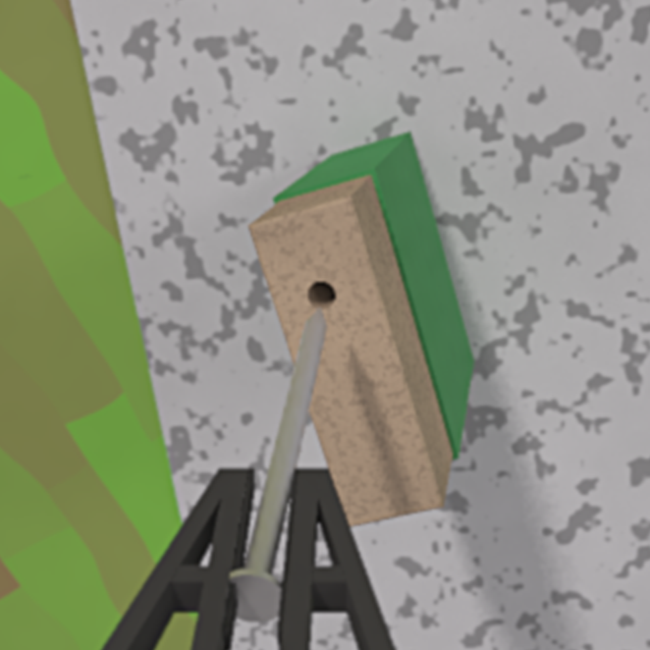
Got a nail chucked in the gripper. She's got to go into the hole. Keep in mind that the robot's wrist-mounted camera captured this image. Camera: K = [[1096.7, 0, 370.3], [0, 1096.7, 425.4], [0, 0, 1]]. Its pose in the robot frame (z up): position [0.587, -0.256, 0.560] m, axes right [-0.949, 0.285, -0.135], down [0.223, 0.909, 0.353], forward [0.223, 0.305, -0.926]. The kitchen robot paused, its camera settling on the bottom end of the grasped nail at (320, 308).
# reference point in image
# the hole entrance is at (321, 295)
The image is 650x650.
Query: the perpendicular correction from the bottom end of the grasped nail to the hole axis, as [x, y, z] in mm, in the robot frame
[1.5, -0.4, 0.0]
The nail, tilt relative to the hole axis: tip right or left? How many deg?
Left, 2°
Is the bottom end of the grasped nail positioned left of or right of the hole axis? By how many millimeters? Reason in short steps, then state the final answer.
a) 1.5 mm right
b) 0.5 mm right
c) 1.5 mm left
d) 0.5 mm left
Tip at (320, 308), hole at (321, 295)
Gap along the axis ≈ 10.3 mm
Pushed straight in, it lands at (329, 295)
Its miss has a component of 7.7 px right
Scale that way ≈ 4.99 px/mm
Offset = 7.7 / 4.99 = 1.5 mm
=> a
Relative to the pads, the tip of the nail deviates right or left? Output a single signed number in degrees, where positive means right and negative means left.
+5
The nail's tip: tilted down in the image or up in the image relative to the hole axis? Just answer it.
Up
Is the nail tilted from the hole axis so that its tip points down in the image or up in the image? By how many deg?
Up, 17°
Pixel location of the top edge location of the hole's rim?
(321, 280)
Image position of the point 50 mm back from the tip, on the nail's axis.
(279, 479)
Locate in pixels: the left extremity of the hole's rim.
(307, 294)
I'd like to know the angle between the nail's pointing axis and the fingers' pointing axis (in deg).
7°
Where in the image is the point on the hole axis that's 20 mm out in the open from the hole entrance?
(302, 322)
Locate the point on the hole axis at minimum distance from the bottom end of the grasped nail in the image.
(312, 308)
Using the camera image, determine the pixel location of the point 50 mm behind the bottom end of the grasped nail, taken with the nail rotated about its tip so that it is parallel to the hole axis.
(259, 395)
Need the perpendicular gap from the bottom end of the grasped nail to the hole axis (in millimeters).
1.5 mm
